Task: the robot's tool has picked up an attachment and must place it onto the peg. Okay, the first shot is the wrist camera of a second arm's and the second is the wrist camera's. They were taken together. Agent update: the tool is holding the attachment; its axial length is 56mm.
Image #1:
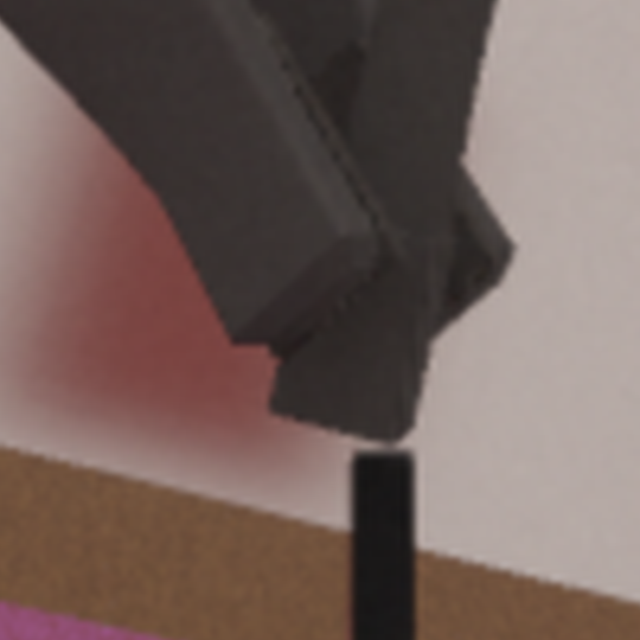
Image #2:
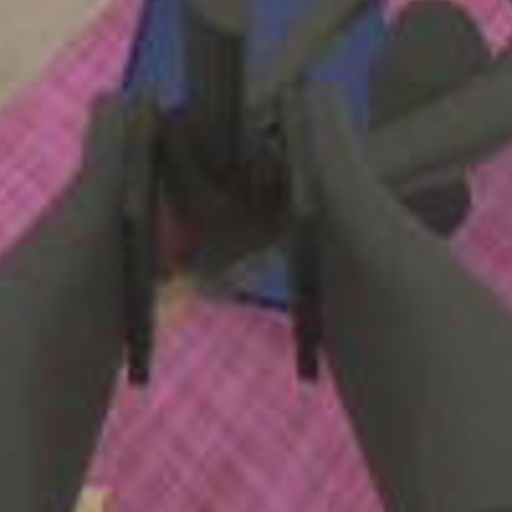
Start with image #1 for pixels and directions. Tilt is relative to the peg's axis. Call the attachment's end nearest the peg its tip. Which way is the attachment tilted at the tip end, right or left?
Left

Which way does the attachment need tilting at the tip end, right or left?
Right

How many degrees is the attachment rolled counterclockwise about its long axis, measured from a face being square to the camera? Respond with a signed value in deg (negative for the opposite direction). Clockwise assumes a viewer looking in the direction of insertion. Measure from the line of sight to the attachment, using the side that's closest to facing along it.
-10
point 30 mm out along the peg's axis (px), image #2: (231, 124)
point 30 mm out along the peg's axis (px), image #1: (382, 134)

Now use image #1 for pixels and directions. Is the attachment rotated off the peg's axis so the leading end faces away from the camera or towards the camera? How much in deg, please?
0°
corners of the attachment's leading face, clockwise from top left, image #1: (263, 413), (293, 396), (415, 429), (394, 449)
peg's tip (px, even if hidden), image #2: (200, 186)

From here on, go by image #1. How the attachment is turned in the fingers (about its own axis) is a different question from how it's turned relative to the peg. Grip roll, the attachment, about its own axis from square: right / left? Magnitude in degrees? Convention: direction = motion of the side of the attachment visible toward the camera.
25° right
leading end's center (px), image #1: (341, 421)
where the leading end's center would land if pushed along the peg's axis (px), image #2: (217, 216)

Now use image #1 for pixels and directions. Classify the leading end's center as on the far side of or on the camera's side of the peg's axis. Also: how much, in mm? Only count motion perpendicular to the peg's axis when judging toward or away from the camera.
0 mm

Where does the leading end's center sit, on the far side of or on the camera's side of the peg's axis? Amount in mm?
0 mm
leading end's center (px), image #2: (219, 211)
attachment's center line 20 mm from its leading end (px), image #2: (216, 140)
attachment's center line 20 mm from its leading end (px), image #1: (388, 215)
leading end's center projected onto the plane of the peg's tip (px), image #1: (341, 450)

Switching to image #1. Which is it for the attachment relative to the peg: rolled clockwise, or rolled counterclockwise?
clockwise
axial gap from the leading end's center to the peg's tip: 3 mm

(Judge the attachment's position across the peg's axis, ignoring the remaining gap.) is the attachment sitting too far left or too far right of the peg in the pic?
too far left

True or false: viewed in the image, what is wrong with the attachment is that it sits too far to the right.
False
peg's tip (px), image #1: (383, 450)
